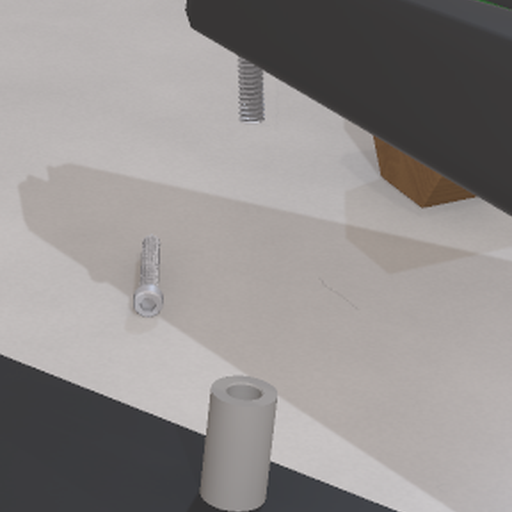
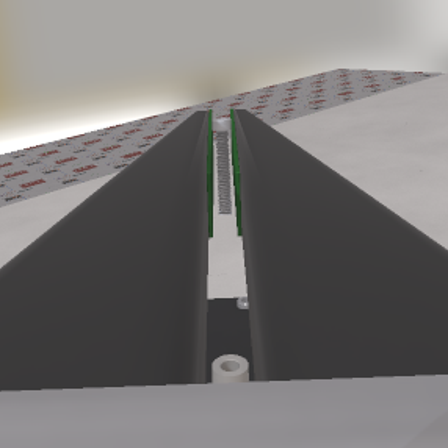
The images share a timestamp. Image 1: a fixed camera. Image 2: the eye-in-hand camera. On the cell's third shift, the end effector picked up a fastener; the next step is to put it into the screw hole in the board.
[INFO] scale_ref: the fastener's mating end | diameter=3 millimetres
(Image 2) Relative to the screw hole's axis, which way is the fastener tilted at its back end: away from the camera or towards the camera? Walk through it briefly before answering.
Leading end at [225, 214]
20 mm back along its center line: [221, 121]
If it were straight, that would be at [222, 123]
The difference has a component of 2.9 px away from the camera
At about 0.99 px/mm, that's 2.9 / 0.99 = 2.9 mm
Its back end leans asin(2.9 / 20) = 8° that way, so its leading end points towards the camera
Answer: Away

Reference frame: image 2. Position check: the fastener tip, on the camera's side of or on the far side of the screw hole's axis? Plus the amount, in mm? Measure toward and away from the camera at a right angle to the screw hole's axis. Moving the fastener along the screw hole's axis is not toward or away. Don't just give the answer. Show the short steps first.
Image 2: leading end at [225, 214], screw hole at [230, 365]
Image 1: leading end at [252, 120], screw hole at [244, 391]
Let g be the gap along the axis, d the offset away from image 2's camera, and s the offset to the right in image 2
s ≈ 0.2 mm
In image 2 it looks 29.3 mm out along the axis: 0.84 g + 0.54 d = 29.3
In image 1 it looks -2.5 mm across the axis (right is positive): -0.87 d + 0.49 s = -2.5
Solving: g = 33.0 mm, d = 3.0 mm
Answer: 3.0 mm to the far side

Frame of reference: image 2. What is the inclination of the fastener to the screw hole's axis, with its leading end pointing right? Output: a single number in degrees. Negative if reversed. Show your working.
Leading end at [225, 214]
20 mm back along its center line: [221, 121]
If it were straight, that would be at [222, 123]
The difference has a component of 0.6 px left
At about 4.66 px/mm, that's 0.6 / 4.66 = 0.1 mm
Its back end leans asin(0.1 / 20) = 0° that way
Answer: 0

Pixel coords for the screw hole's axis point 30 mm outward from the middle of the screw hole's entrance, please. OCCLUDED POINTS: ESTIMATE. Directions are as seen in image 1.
[270, 152]

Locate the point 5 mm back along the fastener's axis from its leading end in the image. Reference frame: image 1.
[250, 77]

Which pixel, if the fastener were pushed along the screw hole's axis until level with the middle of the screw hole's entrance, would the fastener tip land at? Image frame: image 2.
[230, 357]

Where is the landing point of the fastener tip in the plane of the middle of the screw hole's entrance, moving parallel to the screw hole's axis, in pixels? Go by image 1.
[223, 382]
